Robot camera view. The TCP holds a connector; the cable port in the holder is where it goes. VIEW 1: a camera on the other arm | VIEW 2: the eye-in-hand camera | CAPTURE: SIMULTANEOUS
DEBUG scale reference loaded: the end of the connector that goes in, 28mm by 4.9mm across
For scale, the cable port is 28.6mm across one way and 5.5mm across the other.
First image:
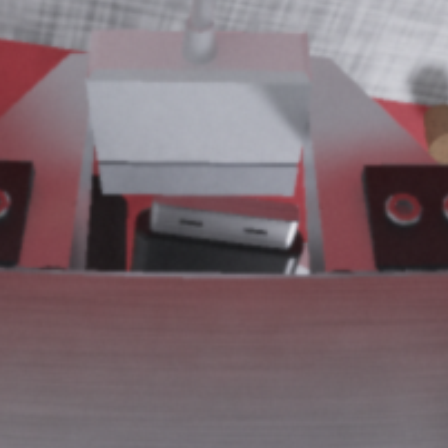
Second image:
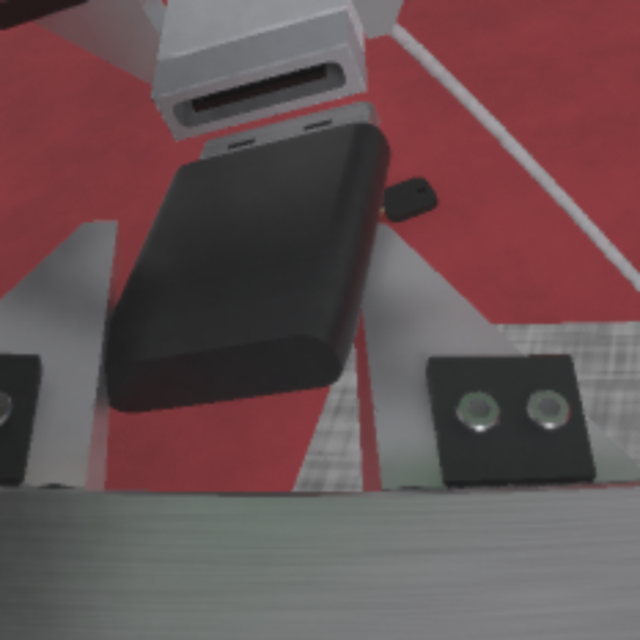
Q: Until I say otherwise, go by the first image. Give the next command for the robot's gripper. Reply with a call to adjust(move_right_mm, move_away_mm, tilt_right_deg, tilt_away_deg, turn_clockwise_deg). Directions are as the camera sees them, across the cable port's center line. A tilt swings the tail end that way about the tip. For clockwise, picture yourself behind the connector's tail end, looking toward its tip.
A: adjust(-5.5, -0.3, 7, 10, 4)
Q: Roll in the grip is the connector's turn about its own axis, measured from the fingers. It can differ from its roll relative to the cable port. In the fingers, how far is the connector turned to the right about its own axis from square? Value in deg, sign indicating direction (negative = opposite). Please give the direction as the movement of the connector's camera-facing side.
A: -25
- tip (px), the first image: (227, 203)
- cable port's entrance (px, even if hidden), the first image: (198, 171)
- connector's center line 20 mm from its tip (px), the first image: (212, 266)
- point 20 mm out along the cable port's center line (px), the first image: (197, 227)
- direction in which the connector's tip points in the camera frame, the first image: [0.13, -0.74, -0.66]
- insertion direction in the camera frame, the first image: [0.01, -0.63, -0.77]
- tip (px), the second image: (290, 133)
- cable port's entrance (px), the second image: (258, 95)
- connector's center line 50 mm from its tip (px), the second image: (210, 375)
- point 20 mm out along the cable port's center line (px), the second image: (253, 181)
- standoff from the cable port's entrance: 11.1 mm
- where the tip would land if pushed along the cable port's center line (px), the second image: (291, 87)
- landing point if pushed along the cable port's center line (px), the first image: (229, 171)
